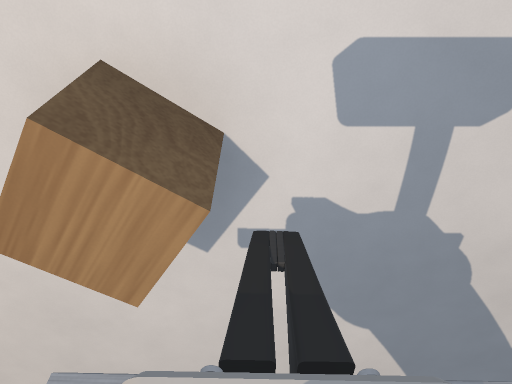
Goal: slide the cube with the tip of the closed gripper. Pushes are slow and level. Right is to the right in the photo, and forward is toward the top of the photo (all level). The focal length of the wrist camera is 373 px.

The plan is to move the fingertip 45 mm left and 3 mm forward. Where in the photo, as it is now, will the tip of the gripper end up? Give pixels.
[155, 227]

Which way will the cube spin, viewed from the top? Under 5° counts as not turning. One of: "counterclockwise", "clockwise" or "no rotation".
no rotation
